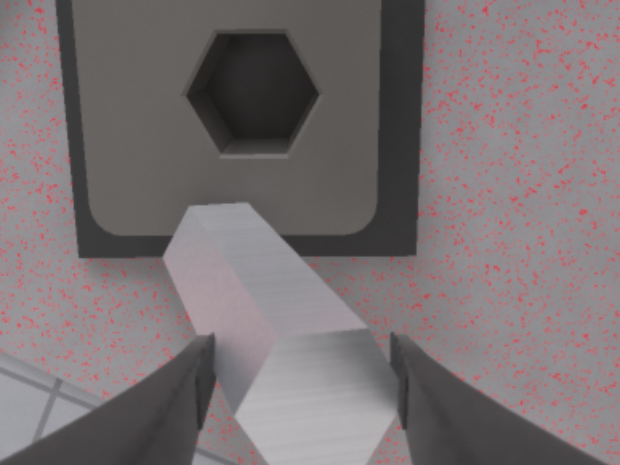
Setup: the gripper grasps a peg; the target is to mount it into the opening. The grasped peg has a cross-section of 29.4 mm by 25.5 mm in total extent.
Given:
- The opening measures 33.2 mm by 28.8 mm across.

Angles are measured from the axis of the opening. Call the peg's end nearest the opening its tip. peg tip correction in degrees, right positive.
16
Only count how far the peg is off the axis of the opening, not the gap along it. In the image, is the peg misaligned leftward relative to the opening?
Yes
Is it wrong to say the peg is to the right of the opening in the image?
Yes
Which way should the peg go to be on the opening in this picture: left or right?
right
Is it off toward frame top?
No
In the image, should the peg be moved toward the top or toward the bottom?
Top
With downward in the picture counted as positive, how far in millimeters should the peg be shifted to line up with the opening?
-38.7 mm
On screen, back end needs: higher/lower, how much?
Higher, 3°
